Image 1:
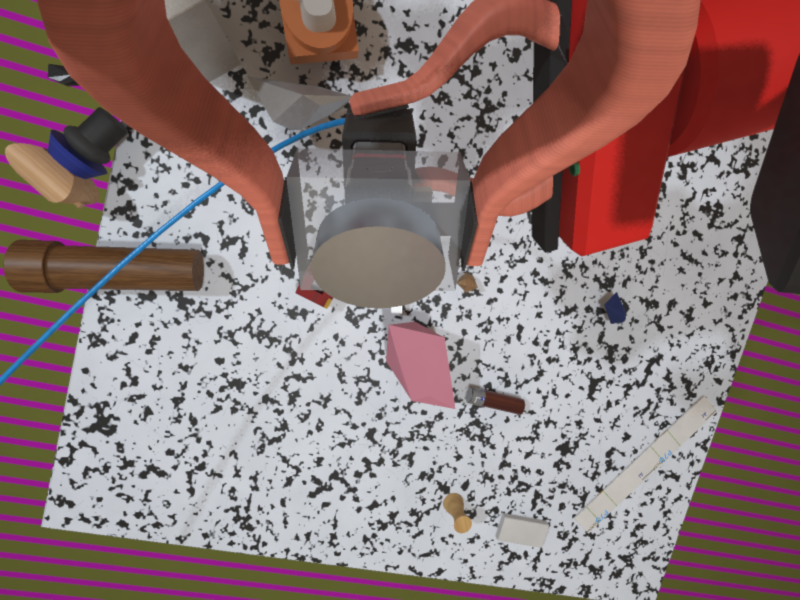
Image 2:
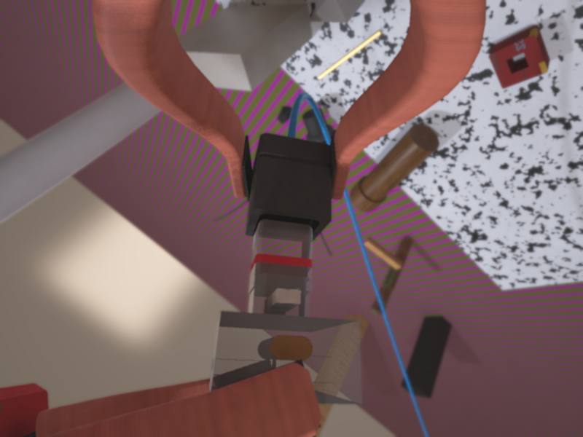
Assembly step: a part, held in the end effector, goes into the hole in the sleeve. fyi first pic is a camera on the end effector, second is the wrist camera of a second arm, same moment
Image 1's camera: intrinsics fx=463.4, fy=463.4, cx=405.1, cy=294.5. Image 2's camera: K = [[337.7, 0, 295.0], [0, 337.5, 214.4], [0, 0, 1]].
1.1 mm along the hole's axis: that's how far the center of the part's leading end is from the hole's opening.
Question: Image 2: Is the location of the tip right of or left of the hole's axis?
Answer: left

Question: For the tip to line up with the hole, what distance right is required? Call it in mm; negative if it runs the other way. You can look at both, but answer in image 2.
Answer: 1.0

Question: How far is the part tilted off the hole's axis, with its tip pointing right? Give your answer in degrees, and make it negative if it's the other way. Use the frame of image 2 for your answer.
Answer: 0

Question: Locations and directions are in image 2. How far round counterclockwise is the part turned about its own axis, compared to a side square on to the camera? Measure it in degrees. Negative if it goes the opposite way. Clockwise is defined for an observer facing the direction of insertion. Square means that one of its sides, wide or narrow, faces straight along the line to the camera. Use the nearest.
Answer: -10
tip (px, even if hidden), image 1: (379, 166)
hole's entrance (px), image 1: (379, 167)
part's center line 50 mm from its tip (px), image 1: (378, 265)
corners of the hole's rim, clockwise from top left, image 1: (350, 139), (408, 140), (406, 194), (351, 193)
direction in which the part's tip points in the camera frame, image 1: [-0.04, -0.62, 0.78]
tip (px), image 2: (282, 230)
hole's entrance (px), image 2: (285, 227)
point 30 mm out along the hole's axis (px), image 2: (278, 342)
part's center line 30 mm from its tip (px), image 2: (275, 346)
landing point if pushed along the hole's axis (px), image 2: (282, 227)
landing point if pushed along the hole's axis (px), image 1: (379, 164)

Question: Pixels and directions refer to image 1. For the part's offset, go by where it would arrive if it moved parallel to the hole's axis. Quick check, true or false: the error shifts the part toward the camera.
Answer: True

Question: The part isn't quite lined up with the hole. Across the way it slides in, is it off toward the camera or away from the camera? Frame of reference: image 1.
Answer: toward
